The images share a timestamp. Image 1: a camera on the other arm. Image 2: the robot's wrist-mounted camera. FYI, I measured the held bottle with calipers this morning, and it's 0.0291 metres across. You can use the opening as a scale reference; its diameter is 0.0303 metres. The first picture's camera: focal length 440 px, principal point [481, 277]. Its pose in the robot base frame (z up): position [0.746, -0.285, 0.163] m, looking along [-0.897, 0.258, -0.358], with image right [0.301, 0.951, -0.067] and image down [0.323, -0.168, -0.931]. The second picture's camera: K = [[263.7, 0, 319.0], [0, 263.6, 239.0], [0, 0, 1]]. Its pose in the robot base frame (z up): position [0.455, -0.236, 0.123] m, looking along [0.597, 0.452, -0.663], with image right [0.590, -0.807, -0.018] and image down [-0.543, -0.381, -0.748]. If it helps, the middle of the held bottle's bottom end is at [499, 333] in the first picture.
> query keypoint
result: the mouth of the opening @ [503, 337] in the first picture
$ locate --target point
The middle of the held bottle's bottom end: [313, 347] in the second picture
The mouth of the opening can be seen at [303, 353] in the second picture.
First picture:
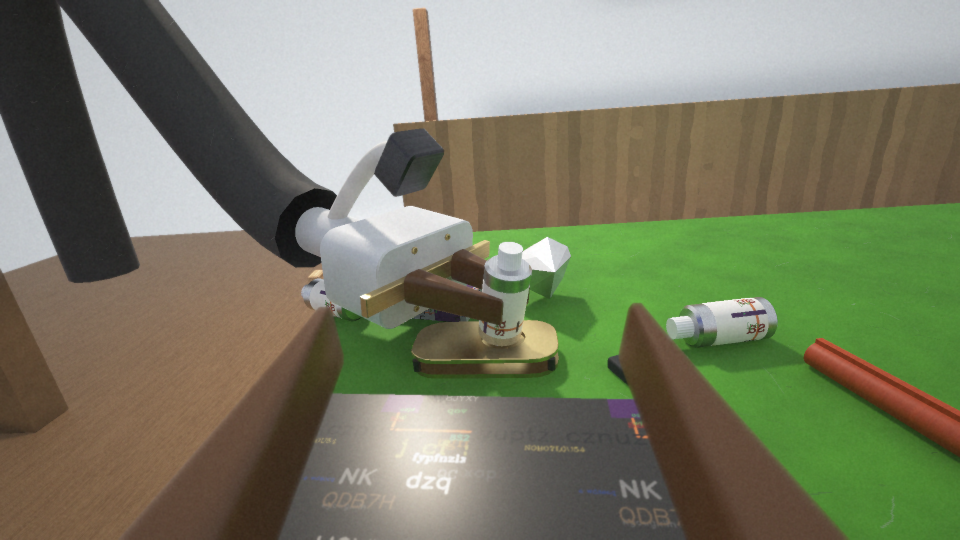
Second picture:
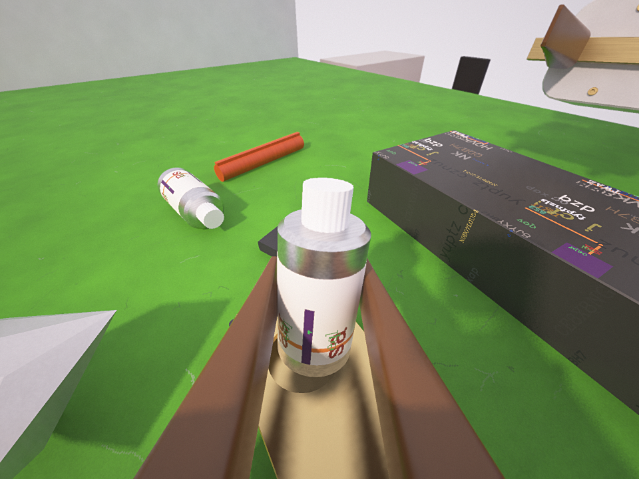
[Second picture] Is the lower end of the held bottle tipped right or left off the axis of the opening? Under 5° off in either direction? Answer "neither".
left

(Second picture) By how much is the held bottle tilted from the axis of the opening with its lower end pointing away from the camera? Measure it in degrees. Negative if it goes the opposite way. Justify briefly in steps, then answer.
Lower end at [313, 347]
50 mm back along its center line: [323, 237]
If it were straight, that would be at [308, 261]
The difference has a component of 26.9 px away from the camera
At about 2.32 px/mm, that's 26.9 / 2.32 = 11.6 mm
Its back end leans asin(11.6 / 50) = 13° that way, so its lower end points towards the camera
So: -13

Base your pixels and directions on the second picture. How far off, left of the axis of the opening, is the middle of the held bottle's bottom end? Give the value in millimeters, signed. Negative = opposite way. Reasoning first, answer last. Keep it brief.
Lower end at [313, 347], opening at [303, 353]
Gap along the axis ≈ 5.2 mm
Pushed straight in, it lands at [314, 353]
Its miss has a component of 10.8 px right
Scale that way ≈ 2.4 px/mm
Offset = 10.8 / 2.4 = 4.5 mm
So: -4.5

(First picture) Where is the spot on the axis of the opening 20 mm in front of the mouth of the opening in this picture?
[501, 311]

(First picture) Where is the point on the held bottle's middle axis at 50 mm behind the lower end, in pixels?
[507, 271]

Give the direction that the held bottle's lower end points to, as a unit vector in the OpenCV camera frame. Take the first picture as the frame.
[-0.08, 0.83, 0.55]

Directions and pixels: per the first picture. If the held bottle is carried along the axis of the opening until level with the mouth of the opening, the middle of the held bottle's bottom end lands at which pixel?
[499, 340]

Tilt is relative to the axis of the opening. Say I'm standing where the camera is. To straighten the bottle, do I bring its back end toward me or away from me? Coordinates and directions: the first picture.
Away

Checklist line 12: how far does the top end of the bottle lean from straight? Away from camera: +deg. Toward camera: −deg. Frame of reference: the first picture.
-13°

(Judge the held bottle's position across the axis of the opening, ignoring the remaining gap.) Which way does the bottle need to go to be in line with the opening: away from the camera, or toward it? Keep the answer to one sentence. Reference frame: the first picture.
It needs to go away from the camera.

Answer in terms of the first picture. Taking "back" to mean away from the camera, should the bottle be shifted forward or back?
back
